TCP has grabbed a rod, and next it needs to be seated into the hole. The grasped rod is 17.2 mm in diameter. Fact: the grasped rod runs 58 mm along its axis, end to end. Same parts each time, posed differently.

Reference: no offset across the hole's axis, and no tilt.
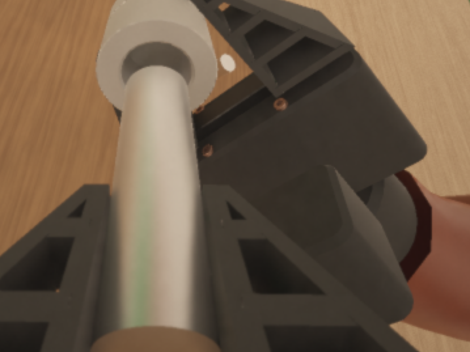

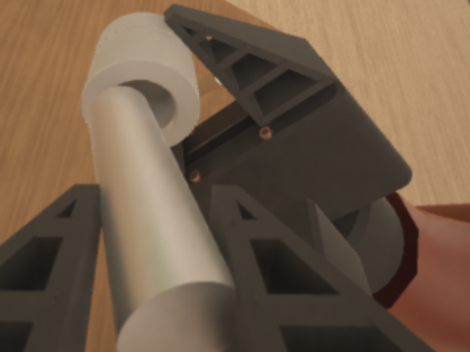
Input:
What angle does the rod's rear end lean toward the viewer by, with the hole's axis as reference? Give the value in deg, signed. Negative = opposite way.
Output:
+13
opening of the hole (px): (140, 110)
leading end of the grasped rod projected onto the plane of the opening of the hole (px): (121, 100)

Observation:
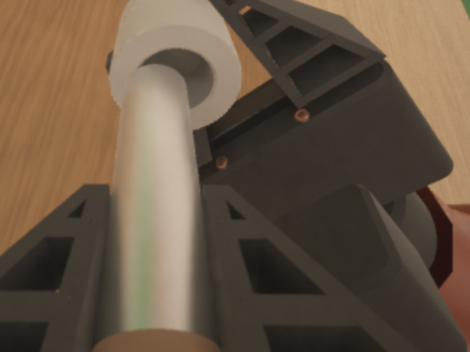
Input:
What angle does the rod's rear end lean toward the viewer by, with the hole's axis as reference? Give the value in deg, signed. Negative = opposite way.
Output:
-1
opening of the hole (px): (175, 83)
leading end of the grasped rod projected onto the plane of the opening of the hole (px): (155, 90)

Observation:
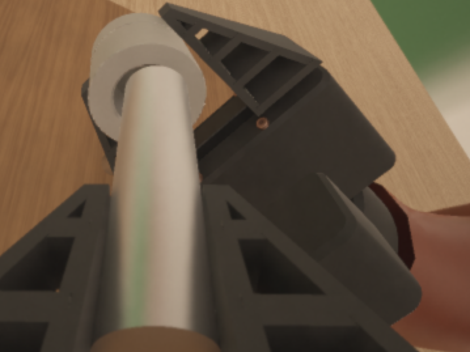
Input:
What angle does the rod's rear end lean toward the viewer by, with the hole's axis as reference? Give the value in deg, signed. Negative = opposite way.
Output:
-6
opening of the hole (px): (148, 98)
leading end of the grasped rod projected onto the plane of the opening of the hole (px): (152, 79)

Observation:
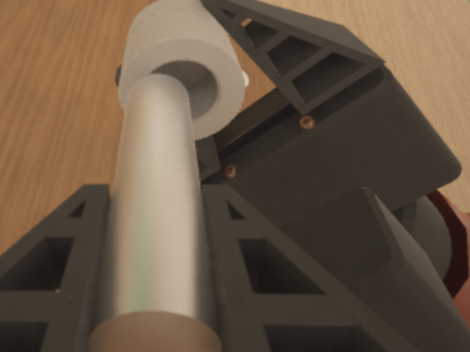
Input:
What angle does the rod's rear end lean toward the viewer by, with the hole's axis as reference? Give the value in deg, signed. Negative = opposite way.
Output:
+2
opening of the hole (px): (181, 94)
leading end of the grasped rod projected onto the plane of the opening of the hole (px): (157, 94)

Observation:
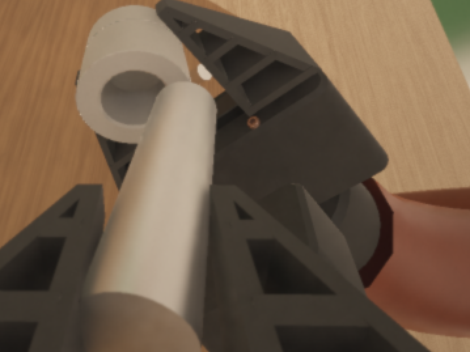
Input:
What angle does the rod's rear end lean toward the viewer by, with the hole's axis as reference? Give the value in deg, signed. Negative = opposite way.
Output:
+10
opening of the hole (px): (134, 101)
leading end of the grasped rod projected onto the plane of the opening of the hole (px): (181, 89)
